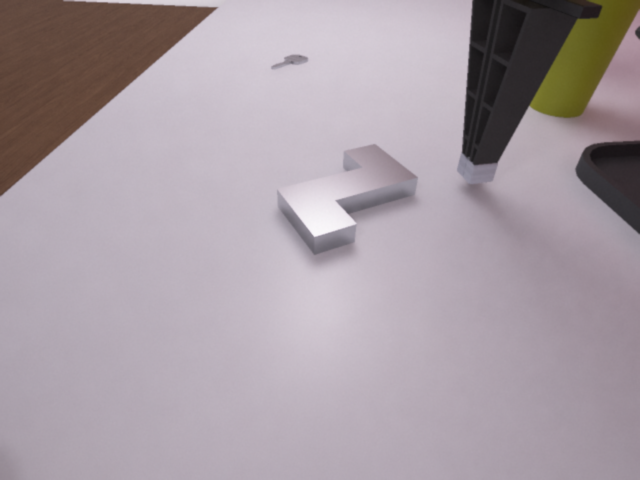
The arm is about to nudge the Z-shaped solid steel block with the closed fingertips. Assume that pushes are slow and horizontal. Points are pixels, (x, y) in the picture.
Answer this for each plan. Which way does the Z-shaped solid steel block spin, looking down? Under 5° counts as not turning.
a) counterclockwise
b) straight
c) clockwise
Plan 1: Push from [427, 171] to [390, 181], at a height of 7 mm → b
